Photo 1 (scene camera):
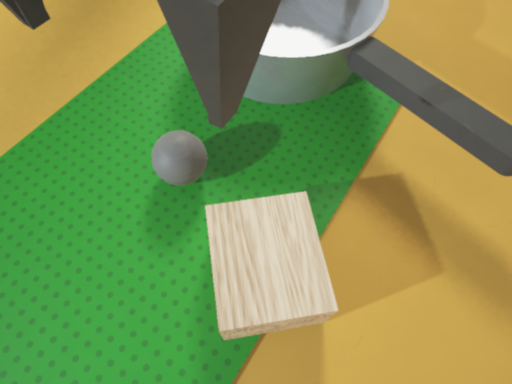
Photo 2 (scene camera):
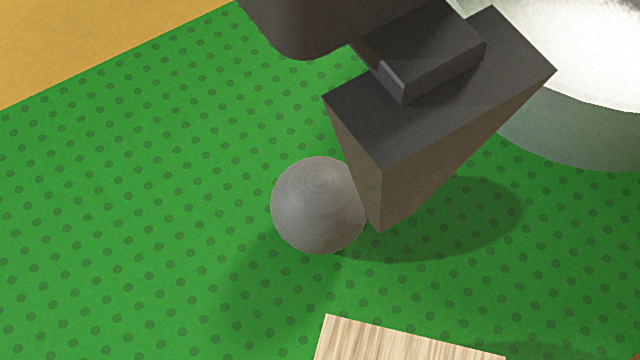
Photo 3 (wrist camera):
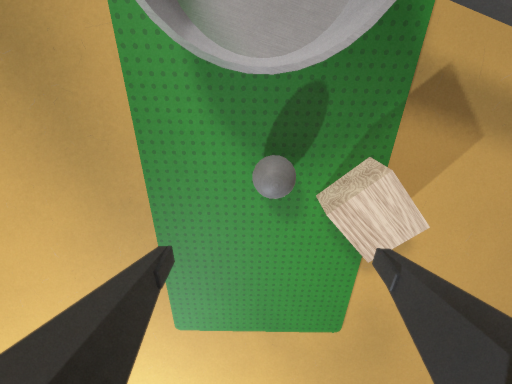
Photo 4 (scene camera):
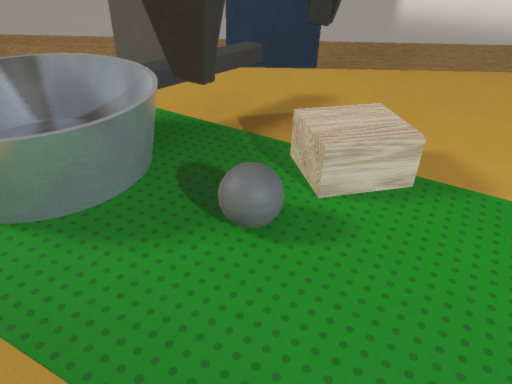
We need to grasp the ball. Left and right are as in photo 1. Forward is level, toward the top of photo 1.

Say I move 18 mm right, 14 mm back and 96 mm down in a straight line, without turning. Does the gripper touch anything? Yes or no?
Yes
